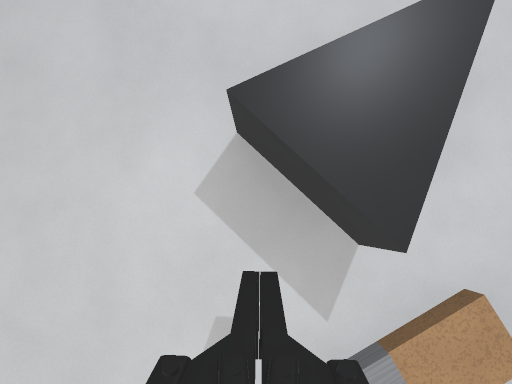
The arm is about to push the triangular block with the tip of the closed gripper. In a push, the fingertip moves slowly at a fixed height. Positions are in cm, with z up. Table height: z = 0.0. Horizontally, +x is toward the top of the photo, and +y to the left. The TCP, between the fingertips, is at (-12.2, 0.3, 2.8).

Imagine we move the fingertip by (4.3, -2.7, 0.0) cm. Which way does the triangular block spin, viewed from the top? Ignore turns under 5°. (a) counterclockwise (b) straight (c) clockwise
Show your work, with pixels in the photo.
The push goes from (259, 287) to (333, 166).
In the photo, it goes mostly up.
The center of mass is at (358, 120). Projected to the push's height, it's at (363, 114).
The push's line passes through the center of mass.
Pushing up, through the center of mass, slides it with almost no turn.
Answer: b
